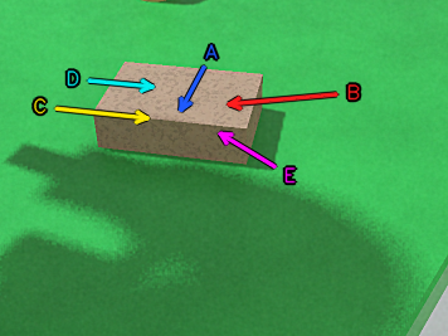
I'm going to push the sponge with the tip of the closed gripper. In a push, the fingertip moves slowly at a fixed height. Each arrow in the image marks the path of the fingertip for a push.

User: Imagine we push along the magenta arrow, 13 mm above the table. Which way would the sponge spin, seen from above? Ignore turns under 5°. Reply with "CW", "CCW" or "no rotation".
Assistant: no rotation
